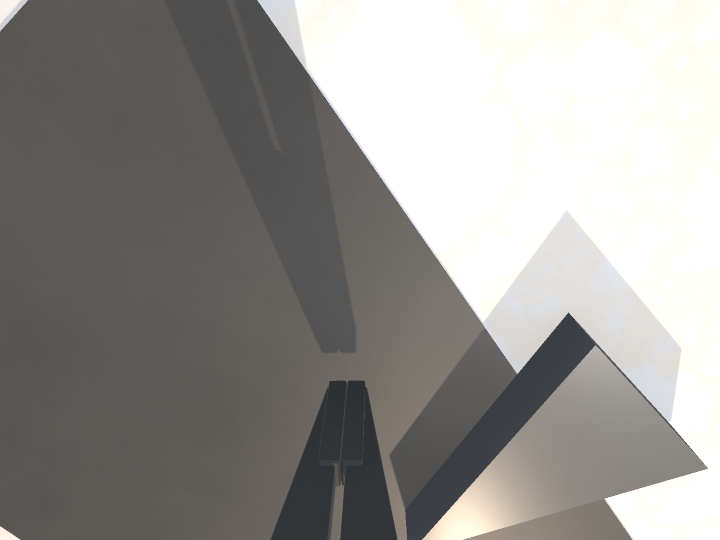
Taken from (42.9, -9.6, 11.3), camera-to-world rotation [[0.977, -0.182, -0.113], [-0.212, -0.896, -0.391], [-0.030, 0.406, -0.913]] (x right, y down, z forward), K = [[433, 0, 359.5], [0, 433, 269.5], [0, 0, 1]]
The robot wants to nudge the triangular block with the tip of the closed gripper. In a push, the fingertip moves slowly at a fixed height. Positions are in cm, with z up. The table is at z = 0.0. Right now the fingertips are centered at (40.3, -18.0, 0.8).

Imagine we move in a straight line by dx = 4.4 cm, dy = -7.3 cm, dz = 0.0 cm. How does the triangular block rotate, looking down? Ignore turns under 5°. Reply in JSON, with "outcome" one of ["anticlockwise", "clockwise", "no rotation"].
{"outcome": "anticlockwise"}
